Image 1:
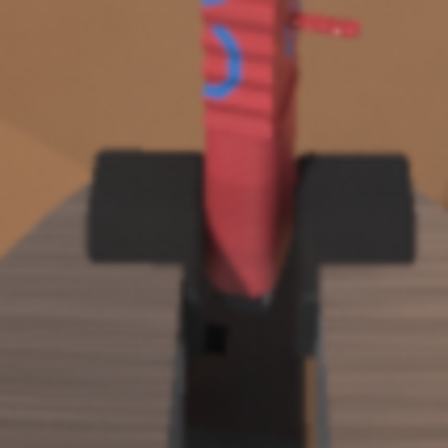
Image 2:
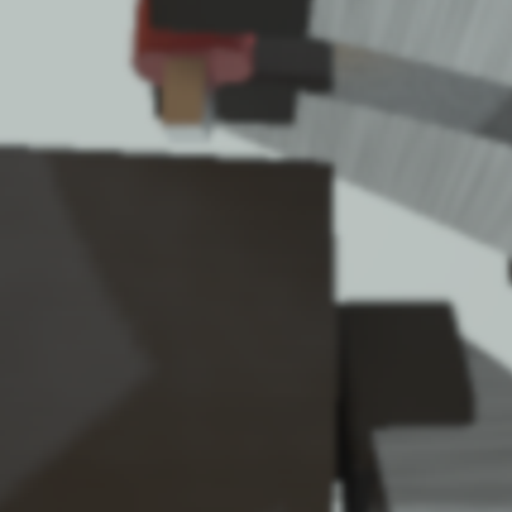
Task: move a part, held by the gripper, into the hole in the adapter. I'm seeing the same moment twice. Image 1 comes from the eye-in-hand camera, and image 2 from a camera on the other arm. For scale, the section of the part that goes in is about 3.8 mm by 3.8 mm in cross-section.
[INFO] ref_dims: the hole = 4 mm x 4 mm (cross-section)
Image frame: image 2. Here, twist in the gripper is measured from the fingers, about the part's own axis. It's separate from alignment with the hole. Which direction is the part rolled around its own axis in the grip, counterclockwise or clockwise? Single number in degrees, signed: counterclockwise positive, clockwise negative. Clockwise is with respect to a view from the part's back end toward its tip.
-13.5

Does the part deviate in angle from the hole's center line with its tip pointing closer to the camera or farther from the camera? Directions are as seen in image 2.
Farther

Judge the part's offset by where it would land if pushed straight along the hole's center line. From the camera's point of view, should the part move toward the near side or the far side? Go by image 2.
Toward the near side.

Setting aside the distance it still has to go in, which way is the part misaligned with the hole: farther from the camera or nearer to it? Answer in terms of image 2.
Farther

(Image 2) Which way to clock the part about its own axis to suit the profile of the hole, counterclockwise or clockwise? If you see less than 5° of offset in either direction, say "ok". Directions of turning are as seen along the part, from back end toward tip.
Counterclockwise

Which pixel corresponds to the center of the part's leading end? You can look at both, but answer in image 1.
(250, 296)

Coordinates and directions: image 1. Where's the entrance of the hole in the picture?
(207, 337)

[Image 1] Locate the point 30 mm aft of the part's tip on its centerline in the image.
(252, 61)

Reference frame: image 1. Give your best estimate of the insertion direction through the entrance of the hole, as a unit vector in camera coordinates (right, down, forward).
[-0.22, 0.78, 0.58]

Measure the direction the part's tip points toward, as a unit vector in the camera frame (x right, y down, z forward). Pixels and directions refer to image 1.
[-0.01, 0.80, 0.60]

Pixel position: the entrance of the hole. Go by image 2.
(182, 184)

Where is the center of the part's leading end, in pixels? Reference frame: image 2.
(186, 135)

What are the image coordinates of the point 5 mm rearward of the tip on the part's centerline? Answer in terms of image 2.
(189, 85)

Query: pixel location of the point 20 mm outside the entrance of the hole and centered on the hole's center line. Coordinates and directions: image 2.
(194, 7)

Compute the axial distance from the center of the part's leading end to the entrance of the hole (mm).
7.3 mm

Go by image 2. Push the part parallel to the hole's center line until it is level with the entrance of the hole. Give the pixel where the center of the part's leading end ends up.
(181, 203)

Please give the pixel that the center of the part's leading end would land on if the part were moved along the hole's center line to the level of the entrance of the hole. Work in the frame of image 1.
(235, 340)

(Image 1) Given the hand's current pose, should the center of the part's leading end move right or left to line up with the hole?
Left

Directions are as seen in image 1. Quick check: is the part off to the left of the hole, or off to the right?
It's off to the right.
